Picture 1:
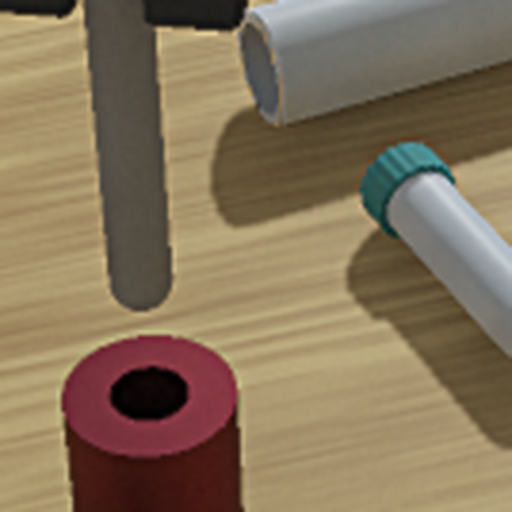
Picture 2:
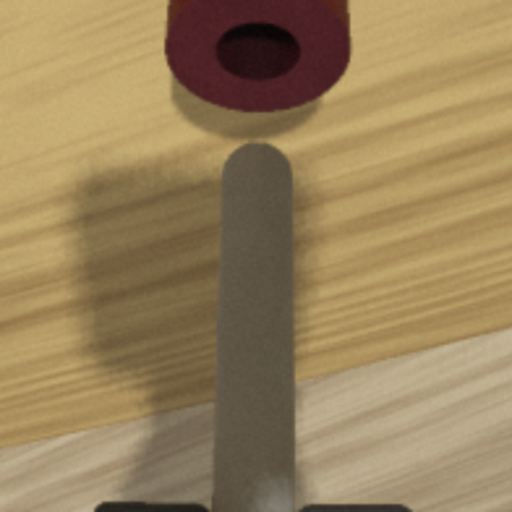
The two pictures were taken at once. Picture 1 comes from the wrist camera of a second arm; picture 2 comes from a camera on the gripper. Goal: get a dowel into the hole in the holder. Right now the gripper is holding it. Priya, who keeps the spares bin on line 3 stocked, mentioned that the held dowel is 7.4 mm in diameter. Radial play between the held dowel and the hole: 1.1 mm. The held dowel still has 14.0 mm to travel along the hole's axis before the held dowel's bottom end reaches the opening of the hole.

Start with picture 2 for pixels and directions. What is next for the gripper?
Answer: It's lined up and straight, so push it straight in.
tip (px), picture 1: (142, 303)
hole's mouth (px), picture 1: (149, 393)
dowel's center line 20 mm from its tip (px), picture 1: (131, 163)
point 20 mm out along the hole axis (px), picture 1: (139, 262)
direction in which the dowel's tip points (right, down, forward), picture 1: [0.05, 0.75, 0.66]
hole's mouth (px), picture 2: (257, 51)
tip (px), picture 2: (257, 150)
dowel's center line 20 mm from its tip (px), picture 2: (255, 313)
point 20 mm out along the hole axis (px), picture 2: (256, 194)
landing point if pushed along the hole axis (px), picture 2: (258, 52)
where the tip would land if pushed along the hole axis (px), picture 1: (150, 394)
